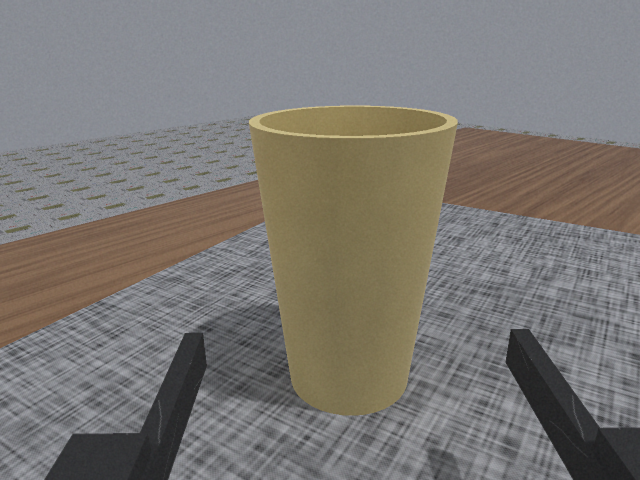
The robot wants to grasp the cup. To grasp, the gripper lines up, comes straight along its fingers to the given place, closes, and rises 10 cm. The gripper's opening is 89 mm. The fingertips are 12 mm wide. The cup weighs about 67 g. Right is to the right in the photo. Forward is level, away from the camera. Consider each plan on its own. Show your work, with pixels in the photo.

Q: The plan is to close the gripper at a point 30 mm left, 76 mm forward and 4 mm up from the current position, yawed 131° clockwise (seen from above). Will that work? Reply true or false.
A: Open fingertips: (188, 272) and (339, 211)
Their height above the table: 54 mm
Way in: clear.
Between the pads: nothing. They close 9 mm short of it.
Answer: false

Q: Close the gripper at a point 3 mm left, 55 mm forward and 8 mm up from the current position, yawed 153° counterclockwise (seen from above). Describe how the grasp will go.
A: Open fingertips: (245, 231) and (453, 270)
Their height above the table: 57 mm
Way in: clear.
The fingers overlap it by 29 mm from their tips.
Width at the pads: 61 mm
Once gripped, the pads press on it about 10° from head-on.
Weight: about 67 g
Center of mass: (350, 264)
The pads can hold that.
Answer: It's held firmly, and lifts cleanly.

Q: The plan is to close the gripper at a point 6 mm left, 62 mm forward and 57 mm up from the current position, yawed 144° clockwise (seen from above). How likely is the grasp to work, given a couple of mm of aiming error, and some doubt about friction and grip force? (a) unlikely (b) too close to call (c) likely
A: Open fingertips: (219, 133) and (415, 108)
Their height above the table: 106 mm
Way in: clear.
The fingers overlap it by 23 mm from their tips.
Width at the pads: 65 mm
Once gripped, the pads press on it about 20° from head-on.
Weight: about 67 g
Center of mass: (350, 264)
The pads can hold that.
Answer: c

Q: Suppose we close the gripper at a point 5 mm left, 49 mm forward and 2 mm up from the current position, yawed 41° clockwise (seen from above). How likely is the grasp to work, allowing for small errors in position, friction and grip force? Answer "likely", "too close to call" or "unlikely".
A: Open fingertips: (255, 240) and (437, 306)
Their height above the table: 52 mm
Way in: clear.
The fingers overlap it by 24 mm from their tips.
Width at the pads: 58 mm
Once gripped, the pads press on it about 20° from head-on.
Weight: about 67 g
Center of mass: (350, 264)
The pads can hold that.
Answer: likely

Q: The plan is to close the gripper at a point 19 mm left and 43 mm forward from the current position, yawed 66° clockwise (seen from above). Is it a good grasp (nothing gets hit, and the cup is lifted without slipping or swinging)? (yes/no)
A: Open fingertips: (261, 241) and (353, 344)
Their height above the table: 49 mm
Way in: clear.
The fingers overlap it by 8 mm from their tips.
They meet a corner or a slope.
That's too steep for friction to hold.
Answer: no

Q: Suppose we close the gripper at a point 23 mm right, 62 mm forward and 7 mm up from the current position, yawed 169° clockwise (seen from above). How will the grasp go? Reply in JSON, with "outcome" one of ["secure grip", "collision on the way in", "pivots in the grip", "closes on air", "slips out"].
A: Open fingertips: (293, 252) and (503, 234)
Their height above the table: 56 mm
Way in: a finger hits the cup at (287, 226).
Answer: {"outcome": "collision on the way in"}
